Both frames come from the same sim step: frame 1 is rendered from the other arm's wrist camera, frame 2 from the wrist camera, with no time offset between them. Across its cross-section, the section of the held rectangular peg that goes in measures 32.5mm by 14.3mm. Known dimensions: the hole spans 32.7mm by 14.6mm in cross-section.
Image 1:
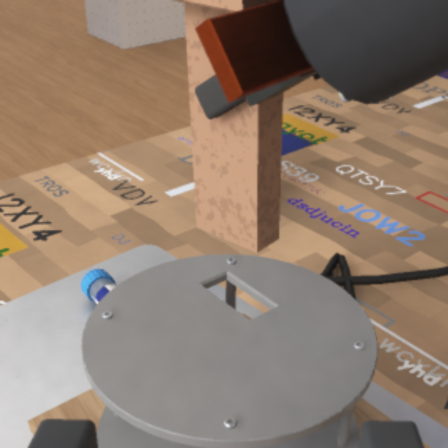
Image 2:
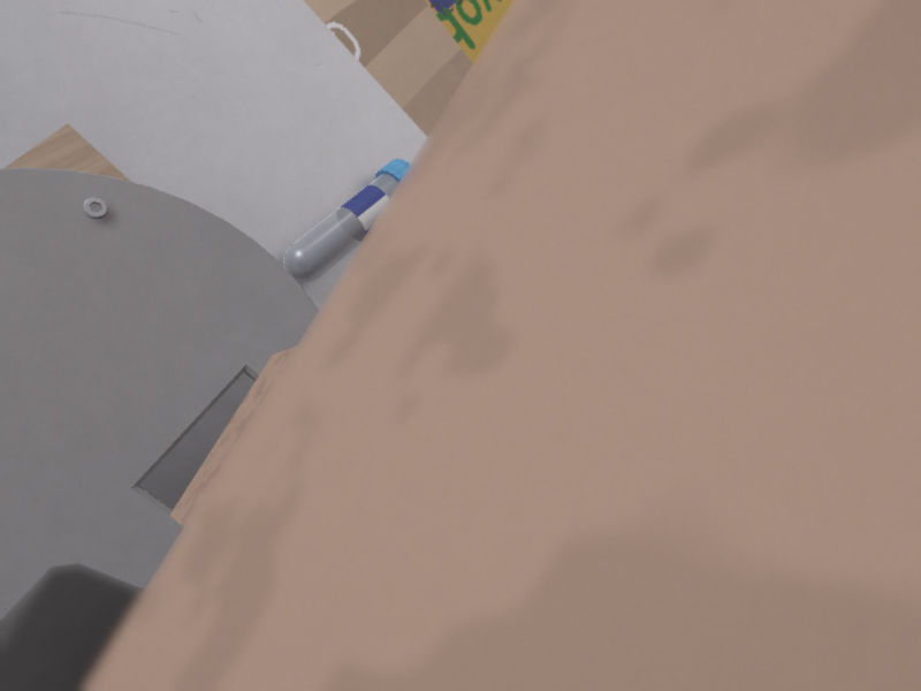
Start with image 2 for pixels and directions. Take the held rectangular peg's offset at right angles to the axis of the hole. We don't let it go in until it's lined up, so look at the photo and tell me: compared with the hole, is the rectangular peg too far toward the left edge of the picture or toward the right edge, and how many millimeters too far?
Toward the right edge, 0.9 mm
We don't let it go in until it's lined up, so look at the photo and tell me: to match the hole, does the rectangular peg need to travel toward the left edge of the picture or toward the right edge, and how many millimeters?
Toward the left edge, 0.9 mm
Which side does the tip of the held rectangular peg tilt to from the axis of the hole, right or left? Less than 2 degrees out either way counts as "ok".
ok
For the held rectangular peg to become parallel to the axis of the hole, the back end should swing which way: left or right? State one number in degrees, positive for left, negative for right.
+0.5
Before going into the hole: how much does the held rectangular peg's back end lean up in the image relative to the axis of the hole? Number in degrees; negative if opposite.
+2.0
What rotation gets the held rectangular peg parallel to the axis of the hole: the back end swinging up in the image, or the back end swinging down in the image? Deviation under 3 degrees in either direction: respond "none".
none
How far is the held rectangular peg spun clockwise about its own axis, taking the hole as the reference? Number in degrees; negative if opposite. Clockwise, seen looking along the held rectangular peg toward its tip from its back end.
-9.3
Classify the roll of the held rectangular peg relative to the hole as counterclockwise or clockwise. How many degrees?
Counterclockwise, 9.3 degrees
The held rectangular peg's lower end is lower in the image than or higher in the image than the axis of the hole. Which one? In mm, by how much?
Higher, 1.1 mm
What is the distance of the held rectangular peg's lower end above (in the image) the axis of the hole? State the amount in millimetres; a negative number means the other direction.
+1.1
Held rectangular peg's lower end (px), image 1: (237, 233)
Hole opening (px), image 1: (238, 294)
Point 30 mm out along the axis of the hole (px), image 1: (239, 234)
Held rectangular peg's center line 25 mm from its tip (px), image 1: (236, 176)
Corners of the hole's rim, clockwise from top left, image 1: (201, 283), (226, 272), (275, 305), (250, 318)
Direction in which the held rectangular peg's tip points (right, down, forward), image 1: [-0.01, 0.79, 0.61]
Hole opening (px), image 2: (221, 445)
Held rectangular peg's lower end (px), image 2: (258, 449)
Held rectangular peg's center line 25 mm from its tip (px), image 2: (302, 454)
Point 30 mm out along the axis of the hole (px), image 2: (253, 456)
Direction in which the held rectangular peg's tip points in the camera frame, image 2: [-0.55, 0.12, 0.83]
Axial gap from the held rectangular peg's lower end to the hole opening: 29.9 mm
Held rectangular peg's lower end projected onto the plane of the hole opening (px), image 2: (225, 440)
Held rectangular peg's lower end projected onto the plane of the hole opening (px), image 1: (235, 292)
